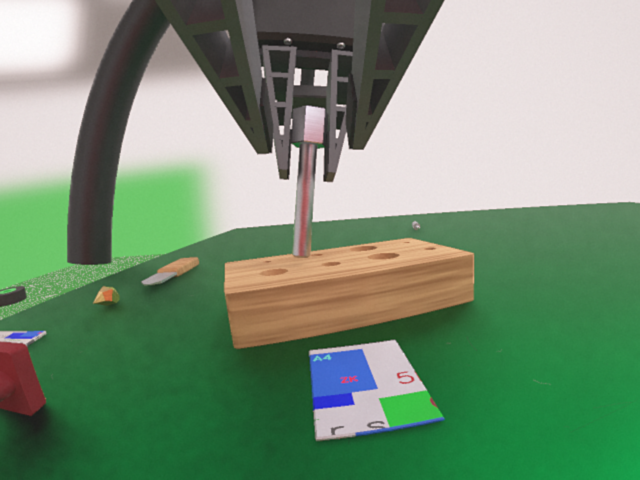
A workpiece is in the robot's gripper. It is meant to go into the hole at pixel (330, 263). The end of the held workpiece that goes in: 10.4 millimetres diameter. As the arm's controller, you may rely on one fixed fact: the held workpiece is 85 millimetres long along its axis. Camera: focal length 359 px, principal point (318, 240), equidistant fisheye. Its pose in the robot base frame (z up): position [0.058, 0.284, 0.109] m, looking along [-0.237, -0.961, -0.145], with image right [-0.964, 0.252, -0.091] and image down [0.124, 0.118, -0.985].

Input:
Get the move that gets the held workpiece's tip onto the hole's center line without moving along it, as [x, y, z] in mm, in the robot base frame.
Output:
[-14.9, 7.9, 0.0]
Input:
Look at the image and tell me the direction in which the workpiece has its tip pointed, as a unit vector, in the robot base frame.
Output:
[0.18, 0.07, -0.98]
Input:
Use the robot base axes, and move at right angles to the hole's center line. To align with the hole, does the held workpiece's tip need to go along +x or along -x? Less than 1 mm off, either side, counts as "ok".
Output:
-x
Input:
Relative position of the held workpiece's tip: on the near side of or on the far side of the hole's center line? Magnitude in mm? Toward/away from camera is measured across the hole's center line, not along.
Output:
Can't tell exactly from this view: somewhere between 1.0 mm to the near side and 10.0 mm to the far side. I'd look again from closer, or from another side.
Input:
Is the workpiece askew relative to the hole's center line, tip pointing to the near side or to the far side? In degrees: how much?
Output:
6.4° to the near side
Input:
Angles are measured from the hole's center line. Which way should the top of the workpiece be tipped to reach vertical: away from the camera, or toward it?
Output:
toward
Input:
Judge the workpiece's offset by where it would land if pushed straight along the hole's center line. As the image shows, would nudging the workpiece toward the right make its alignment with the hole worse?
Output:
No
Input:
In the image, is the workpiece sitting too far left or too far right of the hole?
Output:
Left
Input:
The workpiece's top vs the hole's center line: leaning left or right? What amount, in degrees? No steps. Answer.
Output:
9.0° right
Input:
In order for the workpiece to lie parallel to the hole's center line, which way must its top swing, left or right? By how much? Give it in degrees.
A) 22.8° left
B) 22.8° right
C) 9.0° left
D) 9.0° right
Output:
C
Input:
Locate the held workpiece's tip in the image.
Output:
(301, 257)
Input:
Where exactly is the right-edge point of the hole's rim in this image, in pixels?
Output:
(340, 263)
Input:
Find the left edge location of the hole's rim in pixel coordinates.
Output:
(320, 264)
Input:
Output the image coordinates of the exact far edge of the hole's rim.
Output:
(330, 261)
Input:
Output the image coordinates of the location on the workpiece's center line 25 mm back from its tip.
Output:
(303, 213)
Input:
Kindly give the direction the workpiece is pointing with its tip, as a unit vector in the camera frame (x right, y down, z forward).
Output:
[-0.06, 1.00, 0.03]
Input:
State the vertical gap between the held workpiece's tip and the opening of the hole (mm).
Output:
4.4
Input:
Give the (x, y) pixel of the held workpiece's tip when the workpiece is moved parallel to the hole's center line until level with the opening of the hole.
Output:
(301, 265)
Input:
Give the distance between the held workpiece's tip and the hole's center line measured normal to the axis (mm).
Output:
16.8
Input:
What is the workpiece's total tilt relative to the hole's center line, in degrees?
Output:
11.1
